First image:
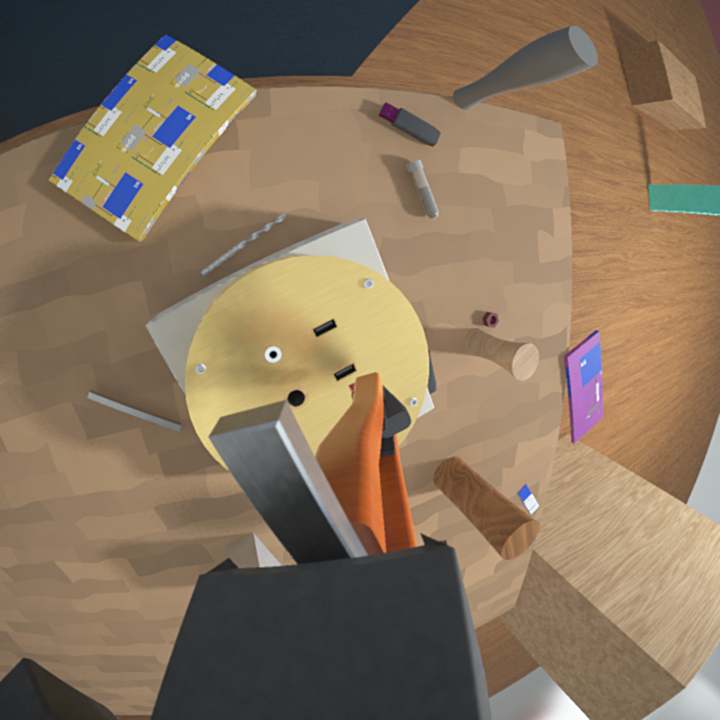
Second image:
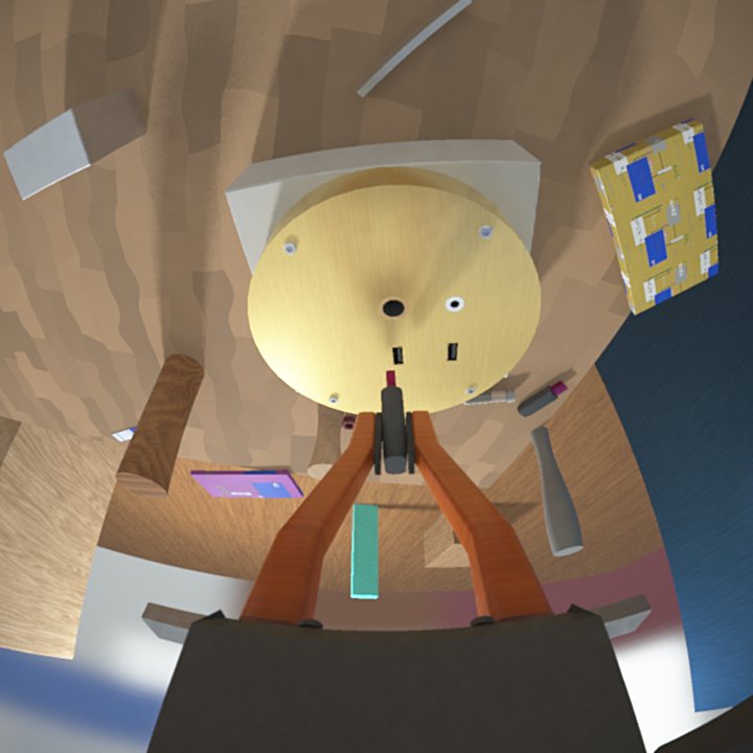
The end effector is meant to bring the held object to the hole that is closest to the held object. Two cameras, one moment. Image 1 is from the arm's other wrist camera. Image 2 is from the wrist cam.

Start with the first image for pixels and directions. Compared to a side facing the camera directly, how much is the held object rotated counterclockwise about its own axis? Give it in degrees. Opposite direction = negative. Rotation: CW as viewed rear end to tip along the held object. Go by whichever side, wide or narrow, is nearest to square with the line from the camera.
-19

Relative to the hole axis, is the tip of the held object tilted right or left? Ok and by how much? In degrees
Right, 3 deg

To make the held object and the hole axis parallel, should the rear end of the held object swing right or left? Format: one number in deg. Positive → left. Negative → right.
-3

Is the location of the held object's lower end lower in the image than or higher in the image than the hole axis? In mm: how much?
Lower, 2.9 mm

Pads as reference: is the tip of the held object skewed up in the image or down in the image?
Down

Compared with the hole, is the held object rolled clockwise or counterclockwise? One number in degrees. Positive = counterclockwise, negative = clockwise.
-3

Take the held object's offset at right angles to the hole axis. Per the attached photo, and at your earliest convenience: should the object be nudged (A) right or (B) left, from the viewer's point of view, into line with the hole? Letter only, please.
B

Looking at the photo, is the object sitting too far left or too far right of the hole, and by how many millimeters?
Too far right, 3.9 mm
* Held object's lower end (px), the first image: (359, 384)
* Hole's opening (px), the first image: (345, 372)
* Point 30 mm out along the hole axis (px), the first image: (364, 391)
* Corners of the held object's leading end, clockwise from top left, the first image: (347, 385), (368, 375), (371, 383), (350, 392)
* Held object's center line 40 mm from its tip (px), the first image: (387, 415)
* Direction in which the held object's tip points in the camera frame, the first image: [-0.30, -0.28, 0.91]
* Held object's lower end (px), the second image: (390, 378)
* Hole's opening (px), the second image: (397, 355)
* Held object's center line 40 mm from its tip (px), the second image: (394, 447)
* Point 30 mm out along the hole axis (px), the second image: (400, 403)
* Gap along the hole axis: 12.8 mm
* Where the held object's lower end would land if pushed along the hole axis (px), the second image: (390, 359)
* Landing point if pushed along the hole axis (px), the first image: (351, 376)

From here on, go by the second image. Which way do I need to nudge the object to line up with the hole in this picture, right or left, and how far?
Right, 4.1 mm
